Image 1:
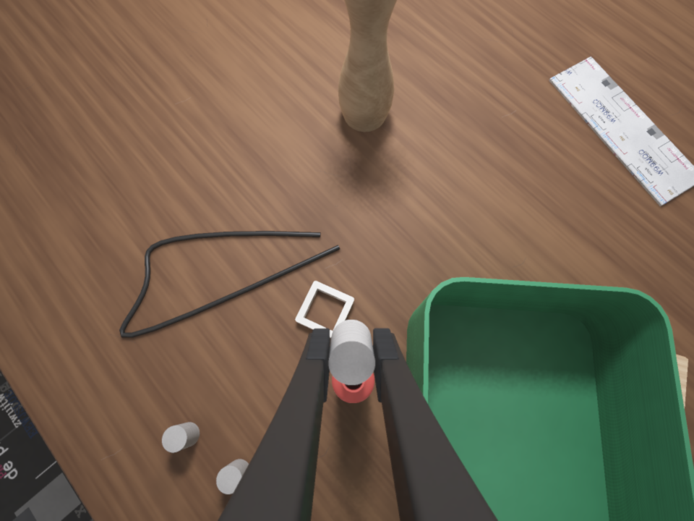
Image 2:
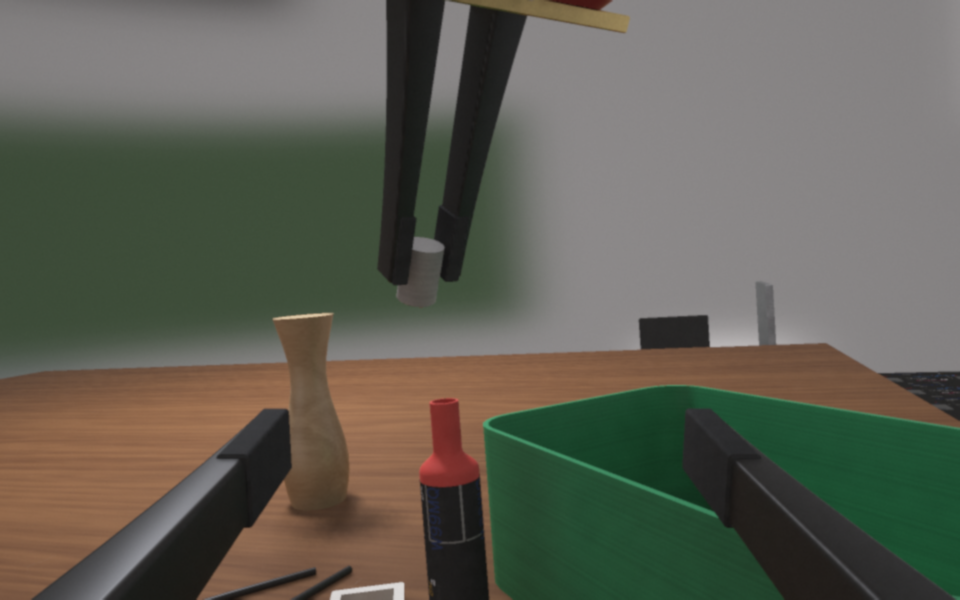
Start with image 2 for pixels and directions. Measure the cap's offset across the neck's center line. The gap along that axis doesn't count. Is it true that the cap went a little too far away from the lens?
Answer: Yes
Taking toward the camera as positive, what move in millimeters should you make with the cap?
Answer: 13 mm
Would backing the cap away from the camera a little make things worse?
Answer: Yes
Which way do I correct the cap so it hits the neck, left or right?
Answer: right
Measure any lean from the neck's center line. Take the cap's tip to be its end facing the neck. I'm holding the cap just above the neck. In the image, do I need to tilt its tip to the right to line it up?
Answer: Yes
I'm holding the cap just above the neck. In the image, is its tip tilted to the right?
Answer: No
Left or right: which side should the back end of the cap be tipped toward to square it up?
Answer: Left
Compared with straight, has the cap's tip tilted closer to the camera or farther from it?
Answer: Farther from the camera.
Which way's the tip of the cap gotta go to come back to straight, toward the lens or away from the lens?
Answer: Toward
